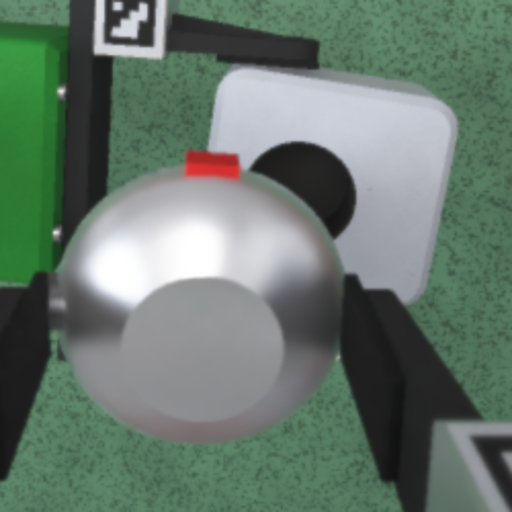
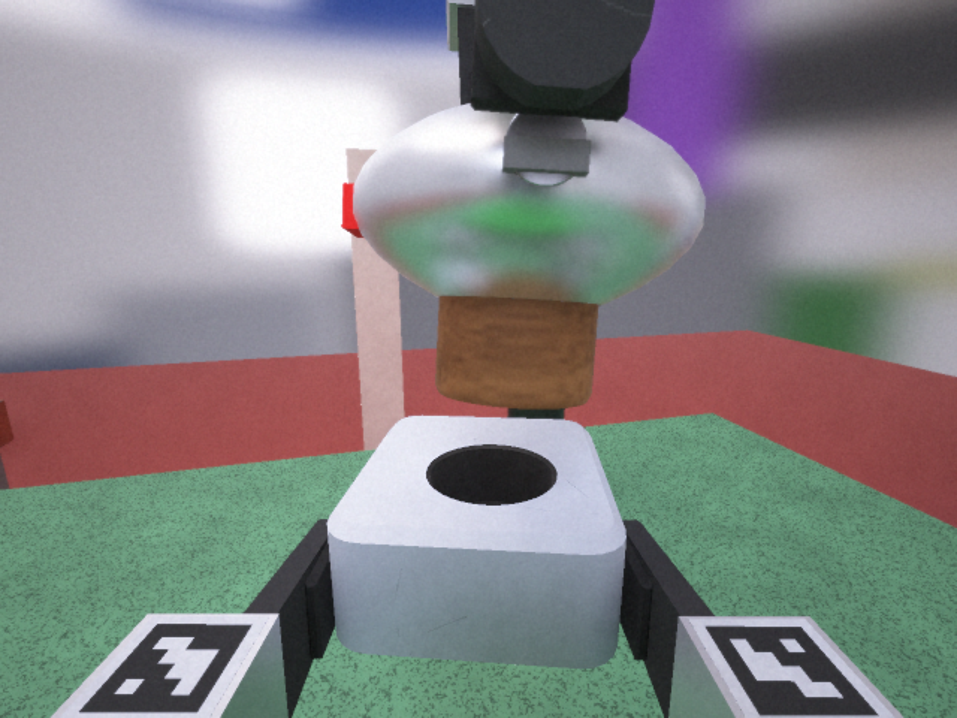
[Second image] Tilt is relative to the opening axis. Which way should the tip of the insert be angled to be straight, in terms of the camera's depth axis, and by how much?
Away from the camera, 8°
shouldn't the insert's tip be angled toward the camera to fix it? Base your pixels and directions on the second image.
no
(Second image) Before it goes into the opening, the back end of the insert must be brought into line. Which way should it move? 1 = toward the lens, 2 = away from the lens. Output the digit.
1
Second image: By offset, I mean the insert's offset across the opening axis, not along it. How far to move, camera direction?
19 mm away from the camera.
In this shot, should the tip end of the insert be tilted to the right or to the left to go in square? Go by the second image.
It should be tilted to the right.
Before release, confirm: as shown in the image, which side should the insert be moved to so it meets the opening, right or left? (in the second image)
Left
